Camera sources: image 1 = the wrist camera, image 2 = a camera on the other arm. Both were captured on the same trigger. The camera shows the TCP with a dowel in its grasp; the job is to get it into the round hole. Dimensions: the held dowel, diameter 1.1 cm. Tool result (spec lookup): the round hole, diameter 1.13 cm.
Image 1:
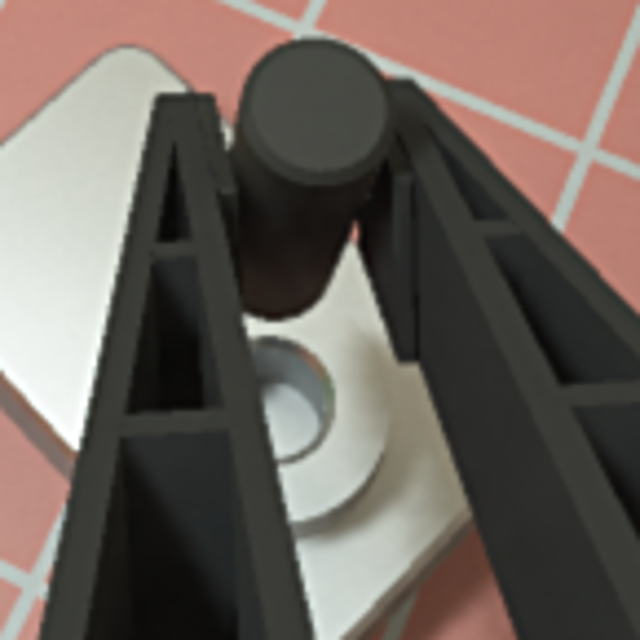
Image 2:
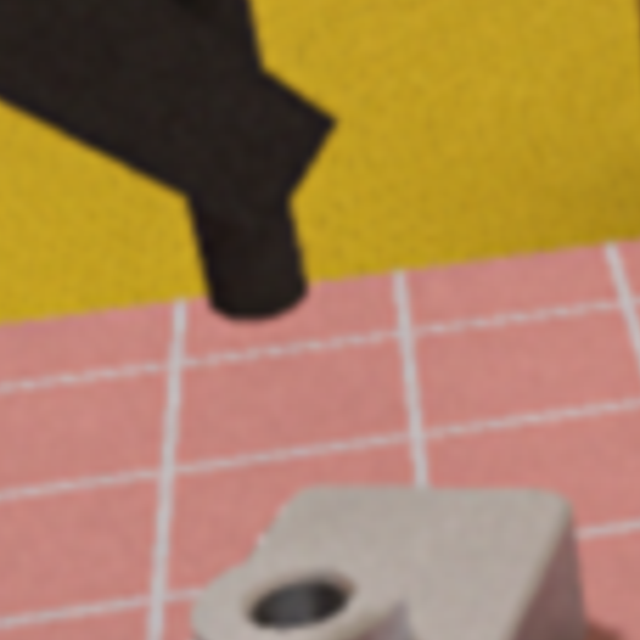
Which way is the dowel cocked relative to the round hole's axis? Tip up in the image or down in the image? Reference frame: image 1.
Up

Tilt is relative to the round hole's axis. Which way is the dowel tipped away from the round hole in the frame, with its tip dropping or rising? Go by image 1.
rising

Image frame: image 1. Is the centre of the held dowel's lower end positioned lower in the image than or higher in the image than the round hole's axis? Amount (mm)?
Higher, 2.5 mm

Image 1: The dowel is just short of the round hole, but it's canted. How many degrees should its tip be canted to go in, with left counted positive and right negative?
-4°

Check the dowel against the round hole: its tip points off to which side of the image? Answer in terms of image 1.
Left

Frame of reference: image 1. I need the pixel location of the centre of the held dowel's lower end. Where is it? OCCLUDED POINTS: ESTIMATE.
(270, 261)

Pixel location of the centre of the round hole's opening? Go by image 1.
(270, 400)

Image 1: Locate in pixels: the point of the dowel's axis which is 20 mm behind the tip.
(291, 193)

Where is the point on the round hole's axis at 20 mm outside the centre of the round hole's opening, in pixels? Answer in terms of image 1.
(274, 345)

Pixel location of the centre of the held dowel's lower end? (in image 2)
(260, 301)

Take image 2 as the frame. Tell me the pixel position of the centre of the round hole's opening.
(298, 598)

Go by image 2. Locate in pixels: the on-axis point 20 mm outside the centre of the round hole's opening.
(269, 449)

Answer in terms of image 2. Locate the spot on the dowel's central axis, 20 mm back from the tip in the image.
(225, 138)

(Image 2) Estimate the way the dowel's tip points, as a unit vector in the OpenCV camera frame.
[0.03, 0.84, 0.54]

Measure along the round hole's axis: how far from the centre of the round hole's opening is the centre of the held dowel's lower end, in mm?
37.5 mm

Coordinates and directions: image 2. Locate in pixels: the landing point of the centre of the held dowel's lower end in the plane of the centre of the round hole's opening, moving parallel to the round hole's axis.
(315, 589)

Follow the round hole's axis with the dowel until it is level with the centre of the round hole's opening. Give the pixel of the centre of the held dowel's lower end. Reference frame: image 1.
(264, 375)

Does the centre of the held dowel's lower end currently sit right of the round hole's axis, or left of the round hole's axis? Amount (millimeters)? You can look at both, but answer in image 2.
Right, 2.1 mm

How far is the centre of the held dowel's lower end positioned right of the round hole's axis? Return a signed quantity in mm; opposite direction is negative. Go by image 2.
+2.1
